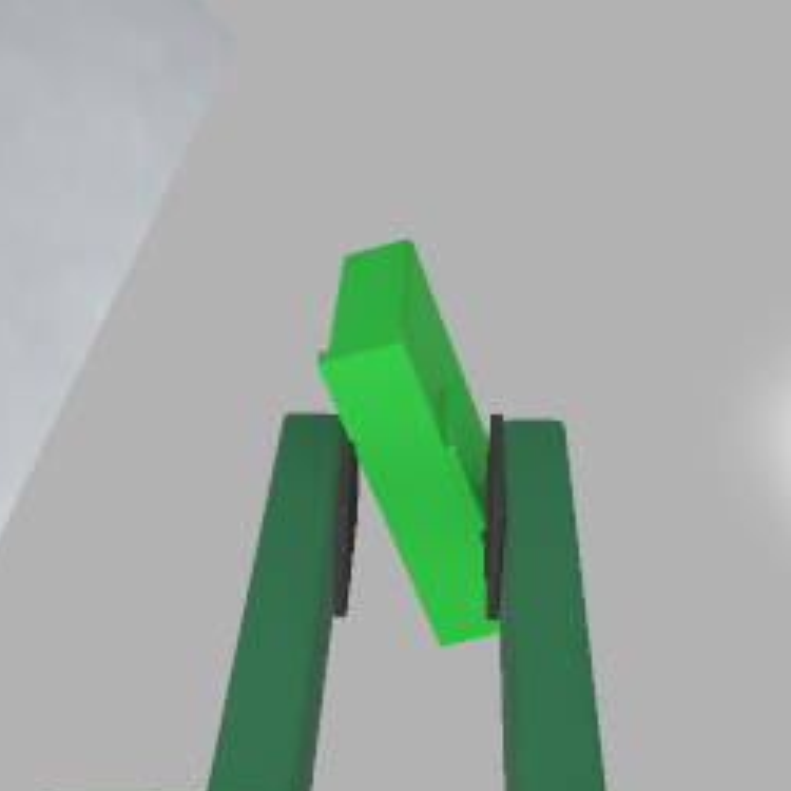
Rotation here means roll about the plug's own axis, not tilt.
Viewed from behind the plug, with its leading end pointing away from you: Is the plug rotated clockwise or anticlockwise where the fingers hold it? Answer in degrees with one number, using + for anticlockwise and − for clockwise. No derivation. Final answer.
+20
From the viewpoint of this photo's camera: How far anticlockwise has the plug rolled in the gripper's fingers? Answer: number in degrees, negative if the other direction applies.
+20
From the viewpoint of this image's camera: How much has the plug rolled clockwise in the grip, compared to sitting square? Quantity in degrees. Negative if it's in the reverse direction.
-20
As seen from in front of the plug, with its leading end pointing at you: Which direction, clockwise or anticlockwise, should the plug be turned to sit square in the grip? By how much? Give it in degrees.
anticlockwise, 20 degrees
